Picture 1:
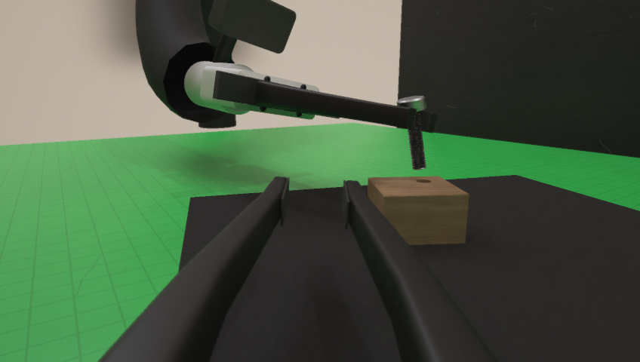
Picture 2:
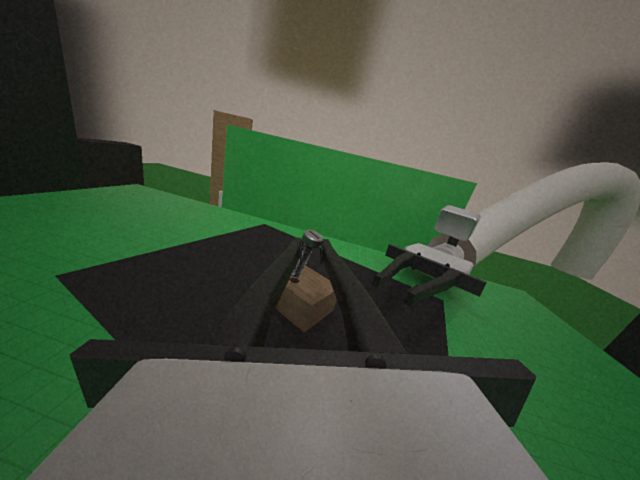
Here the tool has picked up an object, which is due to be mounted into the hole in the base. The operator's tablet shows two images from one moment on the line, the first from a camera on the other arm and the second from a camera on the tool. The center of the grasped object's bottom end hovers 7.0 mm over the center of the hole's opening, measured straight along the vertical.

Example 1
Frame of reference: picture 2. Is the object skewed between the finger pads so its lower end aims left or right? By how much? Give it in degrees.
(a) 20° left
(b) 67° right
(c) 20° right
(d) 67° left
a

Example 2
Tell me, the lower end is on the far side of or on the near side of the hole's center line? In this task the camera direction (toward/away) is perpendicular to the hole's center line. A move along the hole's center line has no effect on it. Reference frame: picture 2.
near side

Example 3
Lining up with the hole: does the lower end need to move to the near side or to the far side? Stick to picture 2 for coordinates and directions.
far side

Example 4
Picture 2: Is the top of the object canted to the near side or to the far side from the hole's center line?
near side

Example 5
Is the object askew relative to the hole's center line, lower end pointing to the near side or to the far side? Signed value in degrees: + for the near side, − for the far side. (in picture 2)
-5
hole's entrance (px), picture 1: (423, 181)
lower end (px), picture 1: (419, 168)
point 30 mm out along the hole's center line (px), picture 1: (426, 127)
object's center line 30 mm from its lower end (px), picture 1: (412, 115)
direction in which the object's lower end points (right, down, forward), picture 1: [0.19, 0.94, 0.28]
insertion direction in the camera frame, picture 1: [0.00, 0.97, 0.23]
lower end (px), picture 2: (295, 275)
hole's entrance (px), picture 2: (294, 280)
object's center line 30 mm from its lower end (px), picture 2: (309, 245)
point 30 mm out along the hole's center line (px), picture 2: (301, 248)
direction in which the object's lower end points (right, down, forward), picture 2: [-0.38, 0.82, 0.42]
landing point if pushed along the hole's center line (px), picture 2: (293, 282)
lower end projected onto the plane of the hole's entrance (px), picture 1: (418, 180)

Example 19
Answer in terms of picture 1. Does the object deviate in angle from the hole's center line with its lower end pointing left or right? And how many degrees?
right, 10°

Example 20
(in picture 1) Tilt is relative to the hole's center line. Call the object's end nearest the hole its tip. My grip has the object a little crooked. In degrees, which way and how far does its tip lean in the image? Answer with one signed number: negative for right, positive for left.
-10°
